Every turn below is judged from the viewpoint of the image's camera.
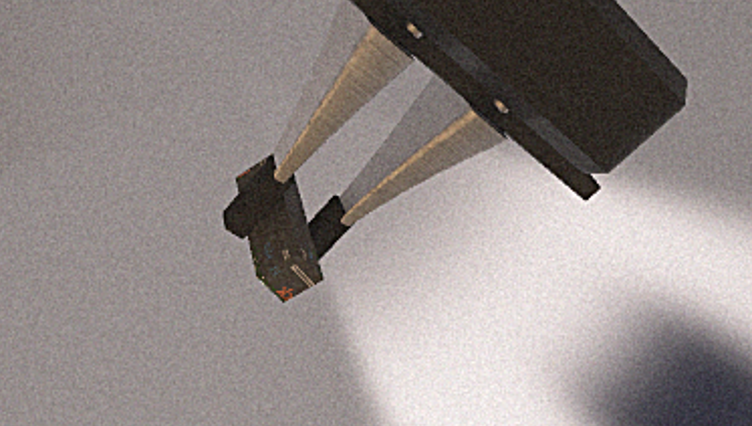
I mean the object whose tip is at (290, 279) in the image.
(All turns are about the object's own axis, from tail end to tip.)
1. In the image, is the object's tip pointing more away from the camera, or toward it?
Toward
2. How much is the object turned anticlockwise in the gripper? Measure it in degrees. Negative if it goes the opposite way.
-17
